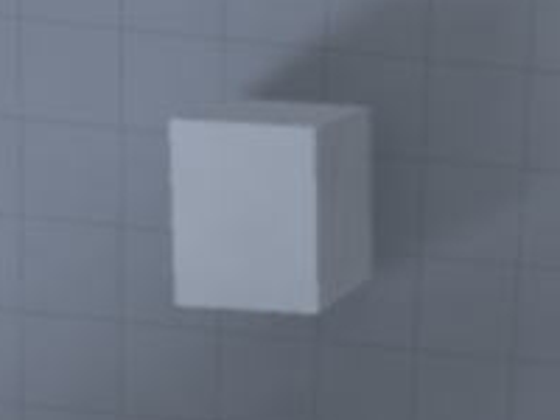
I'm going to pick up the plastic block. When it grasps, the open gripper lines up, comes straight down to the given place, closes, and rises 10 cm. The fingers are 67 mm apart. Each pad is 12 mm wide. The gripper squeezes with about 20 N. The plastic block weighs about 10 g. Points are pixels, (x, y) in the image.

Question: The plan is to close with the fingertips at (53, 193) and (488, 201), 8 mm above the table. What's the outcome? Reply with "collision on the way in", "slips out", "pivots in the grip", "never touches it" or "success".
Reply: success
